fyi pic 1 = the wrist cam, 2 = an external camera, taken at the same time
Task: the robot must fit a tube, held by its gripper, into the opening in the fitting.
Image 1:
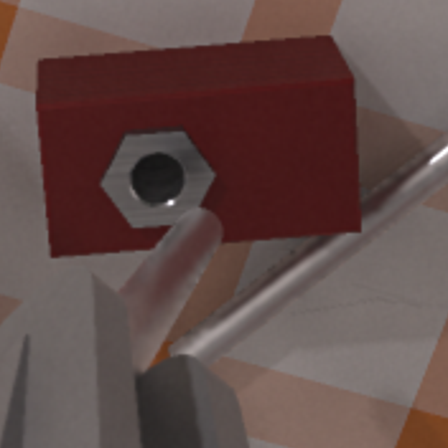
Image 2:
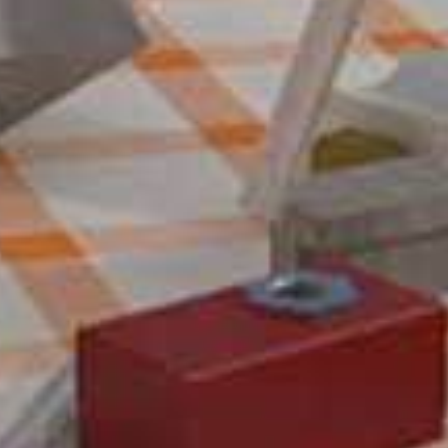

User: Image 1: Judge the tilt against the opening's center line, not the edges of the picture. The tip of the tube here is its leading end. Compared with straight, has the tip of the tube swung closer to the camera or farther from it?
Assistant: farther
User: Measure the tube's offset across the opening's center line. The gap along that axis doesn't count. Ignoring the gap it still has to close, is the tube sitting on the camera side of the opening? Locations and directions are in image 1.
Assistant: No
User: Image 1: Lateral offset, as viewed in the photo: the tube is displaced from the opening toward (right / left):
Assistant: Right
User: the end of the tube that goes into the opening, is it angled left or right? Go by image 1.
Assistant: right
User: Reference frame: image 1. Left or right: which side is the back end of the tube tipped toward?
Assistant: Left
